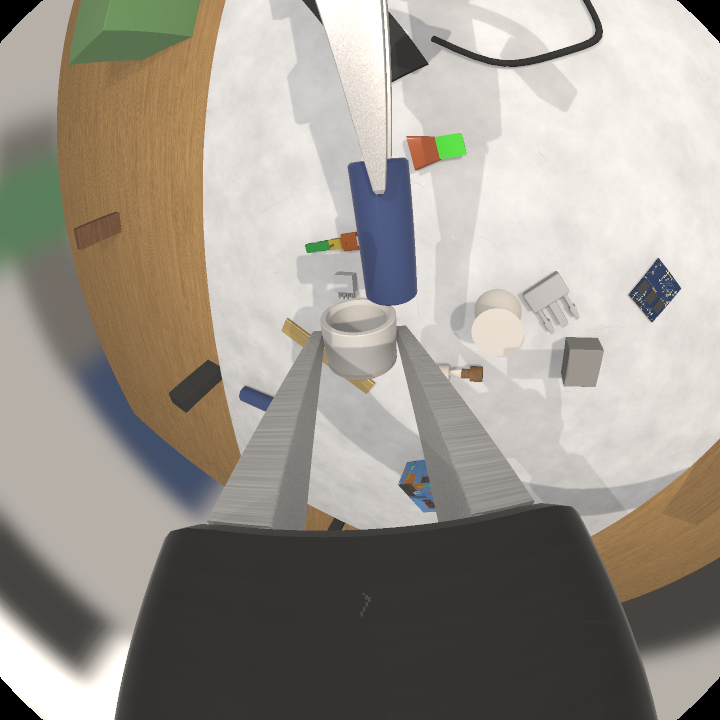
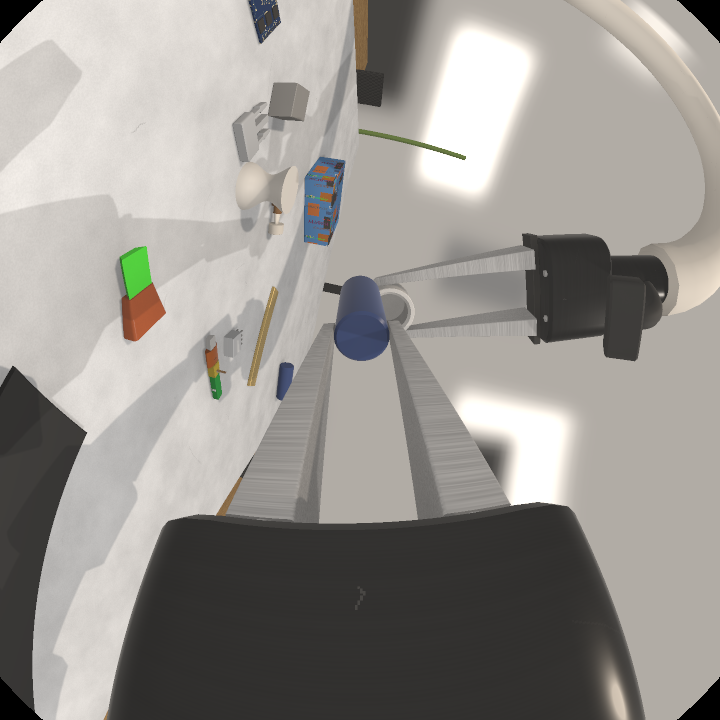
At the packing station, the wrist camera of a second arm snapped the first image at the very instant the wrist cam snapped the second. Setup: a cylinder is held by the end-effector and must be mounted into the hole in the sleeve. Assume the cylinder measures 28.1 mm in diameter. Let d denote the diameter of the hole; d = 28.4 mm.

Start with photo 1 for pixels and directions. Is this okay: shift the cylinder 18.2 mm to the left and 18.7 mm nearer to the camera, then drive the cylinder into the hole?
Not yet. Tilt the cylinder's back end 3° to the right, pivoting on its tip. Then make that move, and slide it straight in.
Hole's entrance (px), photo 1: [357, 314]
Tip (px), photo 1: [391, 294]
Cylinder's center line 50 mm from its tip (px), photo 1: [382, 204]
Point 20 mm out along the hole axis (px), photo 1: [354, 277]
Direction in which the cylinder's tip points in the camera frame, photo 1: [0.13, 0.77, 0.63]
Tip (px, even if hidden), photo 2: [360, 294]
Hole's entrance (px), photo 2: [389, 313]
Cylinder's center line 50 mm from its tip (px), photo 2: [361, 321]
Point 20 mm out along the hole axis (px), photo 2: [391, 322]
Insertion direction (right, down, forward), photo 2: [0.01, -0.47, 0.88]
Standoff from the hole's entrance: 0.8 mm
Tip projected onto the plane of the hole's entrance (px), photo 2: [360, 293]
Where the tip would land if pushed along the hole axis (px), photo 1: [391, 295]
